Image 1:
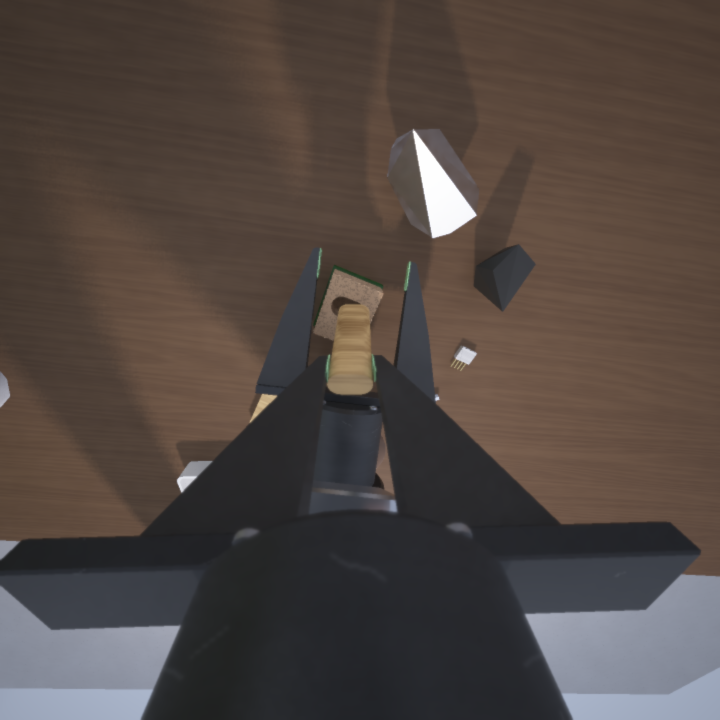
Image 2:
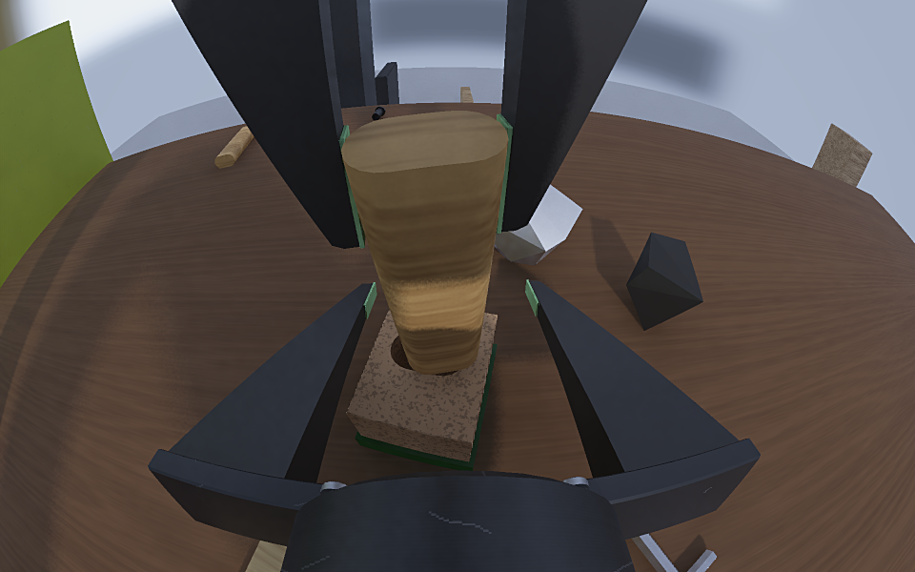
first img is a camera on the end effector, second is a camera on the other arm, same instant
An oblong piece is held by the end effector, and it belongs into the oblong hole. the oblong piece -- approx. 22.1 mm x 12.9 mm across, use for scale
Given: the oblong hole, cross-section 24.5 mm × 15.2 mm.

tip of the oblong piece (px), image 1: (353, 312)
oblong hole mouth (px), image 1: (347, 309)
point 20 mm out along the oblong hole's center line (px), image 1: (347, 317)
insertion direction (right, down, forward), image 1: [-0.02, -0.43, 0.90]
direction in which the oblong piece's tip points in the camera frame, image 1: [0.02, -0.60, 0.80]
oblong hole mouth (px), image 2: (427, 351)
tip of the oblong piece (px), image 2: (442, 352)
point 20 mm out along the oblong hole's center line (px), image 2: (424, 312)
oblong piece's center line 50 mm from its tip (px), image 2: (433, 255)
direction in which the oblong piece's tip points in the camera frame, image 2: [0.00, 0.53, 0.85]
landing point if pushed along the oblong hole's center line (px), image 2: (442, 355)
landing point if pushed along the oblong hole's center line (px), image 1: (353, 312)
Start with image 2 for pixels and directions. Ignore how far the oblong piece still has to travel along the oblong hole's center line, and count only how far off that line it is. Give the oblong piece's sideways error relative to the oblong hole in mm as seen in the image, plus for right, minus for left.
+4.6 mm
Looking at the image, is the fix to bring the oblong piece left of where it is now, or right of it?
The fix is to bring it left.
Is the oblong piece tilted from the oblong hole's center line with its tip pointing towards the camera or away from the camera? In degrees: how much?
away, 11°
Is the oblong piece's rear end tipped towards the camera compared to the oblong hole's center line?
yes
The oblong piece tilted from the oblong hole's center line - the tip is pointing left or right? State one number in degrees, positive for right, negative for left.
2
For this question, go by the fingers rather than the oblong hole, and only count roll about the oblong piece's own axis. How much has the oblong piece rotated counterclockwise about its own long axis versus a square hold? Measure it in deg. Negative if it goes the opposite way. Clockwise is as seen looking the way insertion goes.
0
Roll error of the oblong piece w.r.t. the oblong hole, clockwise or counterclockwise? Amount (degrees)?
counterclockwise, 22°
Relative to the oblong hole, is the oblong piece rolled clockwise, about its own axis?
no
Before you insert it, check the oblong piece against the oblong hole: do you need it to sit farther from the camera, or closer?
Farther
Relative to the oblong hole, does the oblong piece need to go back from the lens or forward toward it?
Back from the lens, 1.7 mm.
